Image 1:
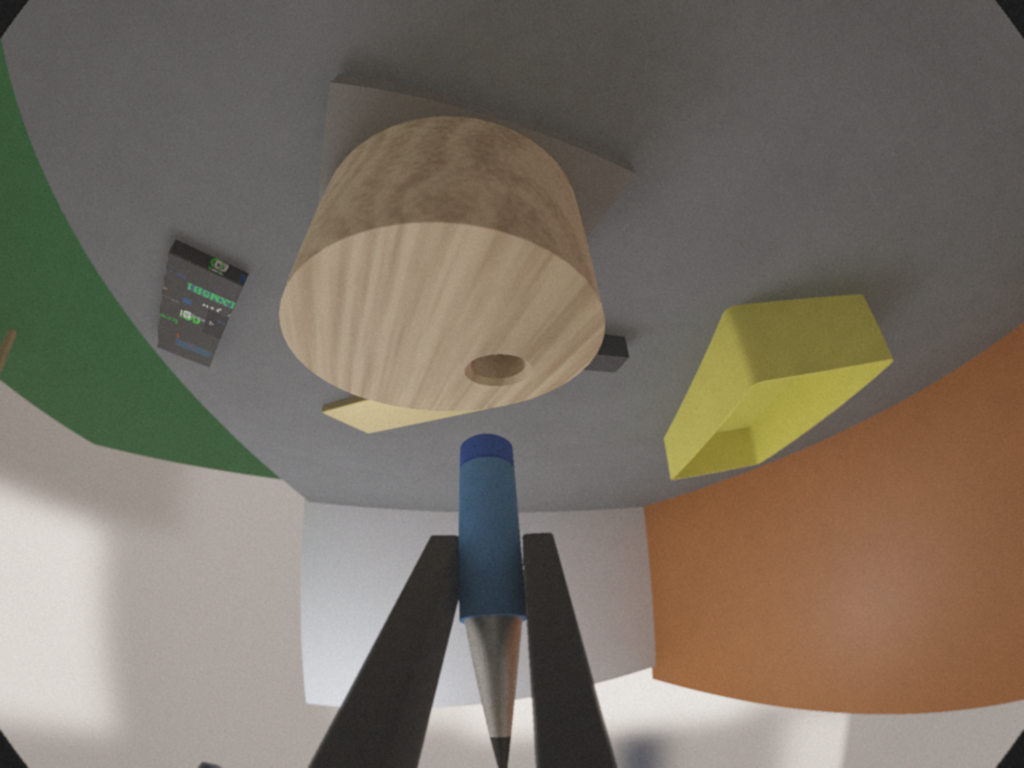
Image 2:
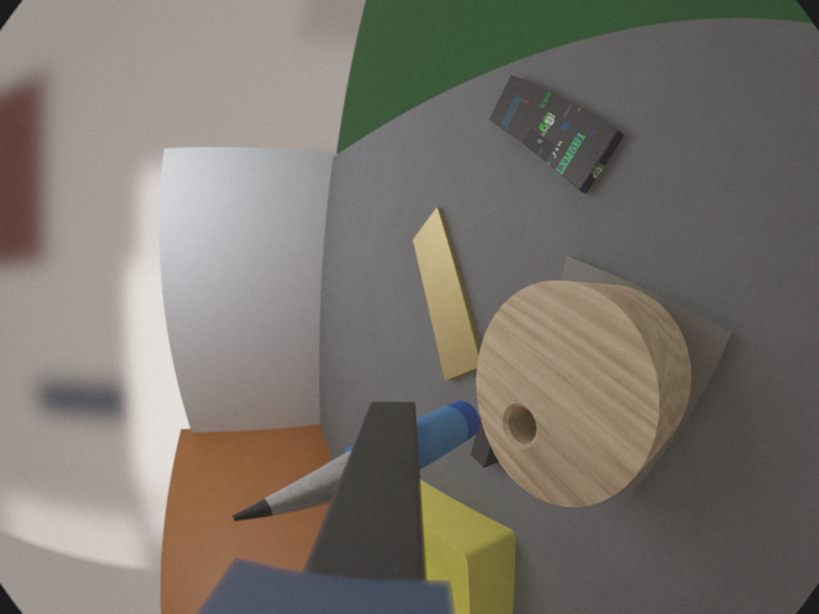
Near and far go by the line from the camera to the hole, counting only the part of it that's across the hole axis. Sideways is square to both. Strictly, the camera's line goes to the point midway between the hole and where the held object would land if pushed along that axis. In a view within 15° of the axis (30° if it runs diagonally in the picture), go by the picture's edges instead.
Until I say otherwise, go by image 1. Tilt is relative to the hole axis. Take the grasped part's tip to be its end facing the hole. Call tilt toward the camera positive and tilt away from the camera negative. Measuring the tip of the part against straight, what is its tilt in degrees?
-20°

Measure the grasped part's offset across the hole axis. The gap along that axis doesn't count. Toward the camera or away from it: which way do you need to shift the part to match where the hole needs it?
Toward

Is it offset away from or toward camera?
Away

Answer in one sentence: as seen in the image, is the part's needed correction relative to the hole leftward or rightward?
Its needed correction is rightward.

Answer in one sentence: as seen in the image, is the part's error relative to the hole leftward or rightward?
Its error is leftward.

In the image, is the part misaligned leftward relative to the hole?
Yes
